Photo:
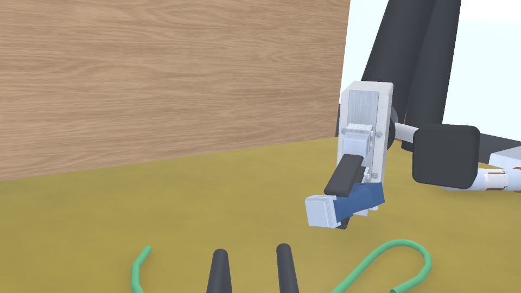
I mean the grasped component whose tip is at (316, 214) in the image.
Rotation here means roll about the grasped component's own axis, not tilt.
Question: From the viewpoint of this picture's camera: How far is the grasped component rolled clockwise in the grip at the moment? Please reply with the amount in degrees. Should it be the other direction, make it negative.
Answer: -18
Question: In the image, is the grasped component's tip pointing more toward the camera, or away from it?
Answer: Toward
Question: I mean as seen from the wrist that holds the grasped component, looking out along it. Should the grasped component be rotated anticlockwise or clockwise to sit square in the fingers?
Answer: Anticlockwise
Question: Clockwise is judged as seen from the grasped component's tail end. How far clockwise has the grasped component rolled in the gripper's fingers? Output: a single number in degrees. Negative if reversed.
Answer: 18
